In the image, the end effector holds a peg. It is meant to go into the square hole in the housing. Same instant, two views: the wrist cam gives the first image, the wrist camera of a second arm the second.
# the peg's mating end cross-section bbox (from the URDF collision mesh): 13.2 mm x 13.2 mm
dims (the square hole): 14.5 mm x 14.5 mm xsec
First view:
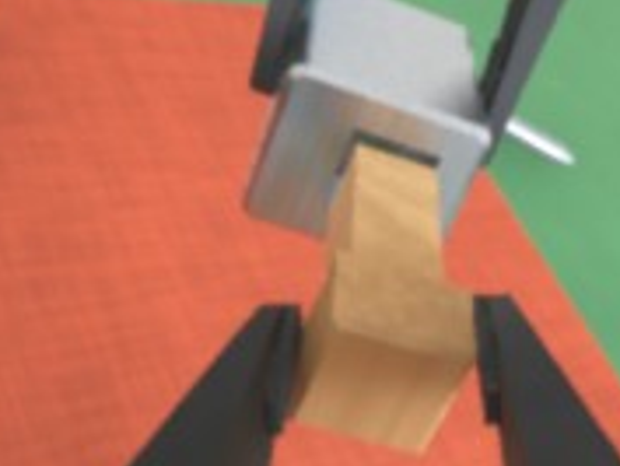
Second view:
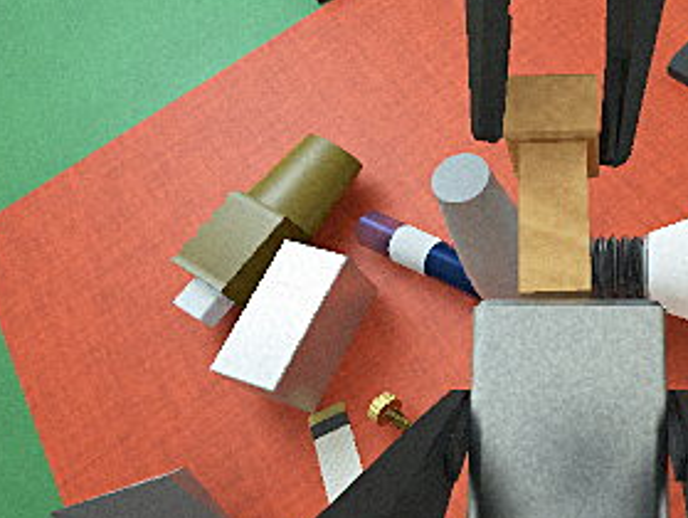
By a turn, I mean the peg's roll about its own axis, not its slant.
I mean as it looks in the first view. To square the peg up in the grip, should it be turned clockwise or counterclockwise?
Counterclockwise

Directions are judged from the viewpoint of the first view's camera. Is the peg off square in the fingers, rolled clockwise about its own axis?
Yes

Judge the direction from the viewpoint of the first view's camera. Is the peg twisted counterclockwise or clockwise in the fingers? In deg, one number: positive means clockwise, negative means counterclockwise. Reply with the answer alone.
24

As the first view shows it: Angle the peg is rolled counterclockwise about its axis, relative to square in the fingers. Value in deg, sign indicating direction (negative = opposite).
-24
